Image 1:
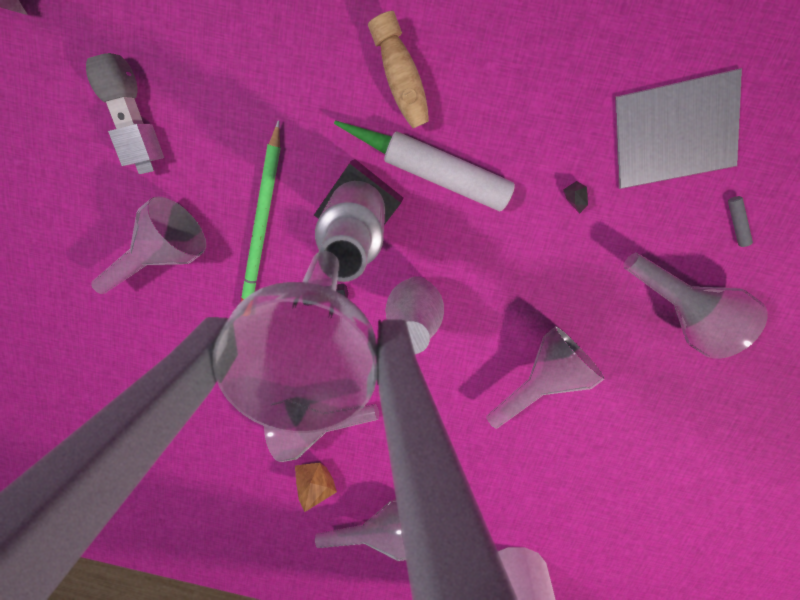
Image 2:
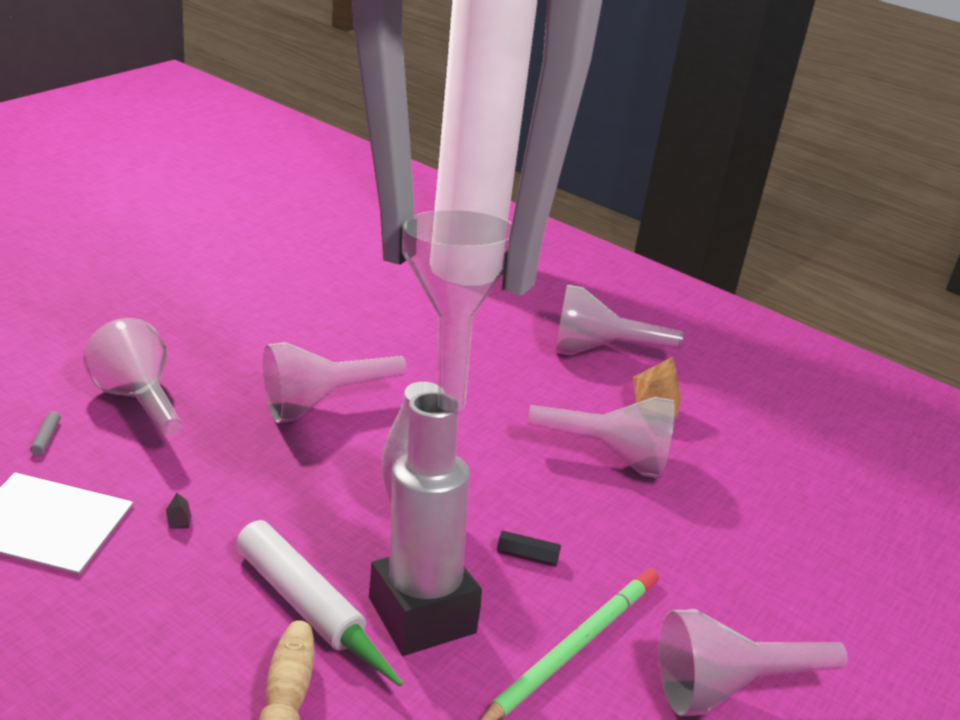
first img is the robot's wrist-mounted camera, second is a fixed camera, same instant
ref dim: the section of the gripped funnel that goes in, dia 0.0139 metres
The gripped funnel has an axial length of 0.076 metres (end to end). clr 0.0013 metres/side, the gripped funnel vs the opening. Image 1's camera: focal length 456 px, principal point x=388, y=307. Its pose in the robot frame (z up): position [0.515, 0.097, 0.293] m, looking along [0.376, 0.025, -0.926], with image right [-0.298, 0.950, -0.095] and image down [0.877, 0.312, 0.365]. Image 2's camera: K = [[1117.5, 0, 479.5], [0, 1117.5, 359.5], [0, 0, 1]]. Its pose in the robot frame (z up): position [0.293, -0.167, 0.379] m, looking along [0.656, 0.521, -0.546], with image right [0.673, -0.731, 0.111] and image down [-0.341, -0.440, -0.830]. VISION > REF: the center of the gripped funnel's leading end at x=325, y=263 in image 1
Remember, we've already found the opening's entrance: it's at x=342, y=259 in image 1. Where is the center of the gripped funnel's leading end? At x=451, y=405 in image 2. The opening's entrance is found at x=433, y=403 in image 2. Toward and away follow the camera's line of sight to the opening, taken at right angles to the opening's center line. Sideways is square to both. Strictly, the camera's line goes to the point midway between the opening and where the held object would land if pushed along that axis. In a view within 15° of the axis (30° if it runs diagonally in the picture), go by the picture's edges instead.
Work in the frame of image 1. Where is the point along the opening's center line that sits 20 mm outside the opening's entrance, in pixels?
x=337, y=277
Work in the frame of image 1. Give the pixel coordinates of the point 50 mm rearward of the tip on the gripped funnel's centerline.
x=309, y=323
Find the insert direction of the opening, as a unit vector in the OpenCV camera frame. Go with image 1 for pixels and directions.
[0.01, -0.43, 0.90]
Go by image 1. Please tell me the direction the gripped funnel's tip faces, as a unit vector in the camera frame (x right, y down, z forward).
[-0.02, -0.46, 0.89]
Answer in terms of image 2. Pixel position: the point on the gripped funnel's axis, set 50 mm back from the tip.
x=456, y=291
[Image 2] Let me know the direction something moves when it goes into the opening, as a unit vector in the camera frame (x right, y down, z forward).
[-0.06, 0.88, 0.46]
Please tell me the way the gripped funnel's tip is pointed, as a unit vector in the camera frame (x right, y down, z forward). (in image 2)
[-0.05, 0.91, 0.42]
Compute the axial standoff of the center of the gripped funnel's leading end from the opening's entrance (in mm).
0 mm
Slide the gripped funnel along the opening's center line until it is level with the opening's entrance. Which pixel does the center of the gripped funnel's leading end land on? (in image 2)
x=451, y=406
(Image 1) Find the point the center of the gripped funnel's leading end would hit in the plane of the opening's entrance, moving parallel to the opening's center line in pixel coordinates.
x=325, y=263
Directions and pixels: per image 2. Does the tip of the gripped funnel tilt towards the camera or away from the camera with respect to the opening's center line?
towards
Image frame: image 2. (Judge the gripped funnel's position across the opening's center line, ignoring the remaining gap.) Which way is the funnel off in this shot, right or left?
It's off to the right.
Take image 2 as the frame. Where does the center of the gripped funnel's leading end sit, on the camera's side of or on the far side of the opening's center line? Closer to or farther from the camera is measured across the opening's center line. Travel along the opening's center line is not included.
camera's side
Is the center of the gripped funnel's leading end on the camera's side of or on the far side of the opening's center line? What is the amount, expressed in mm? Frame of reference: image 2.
camera's side, 1 mm
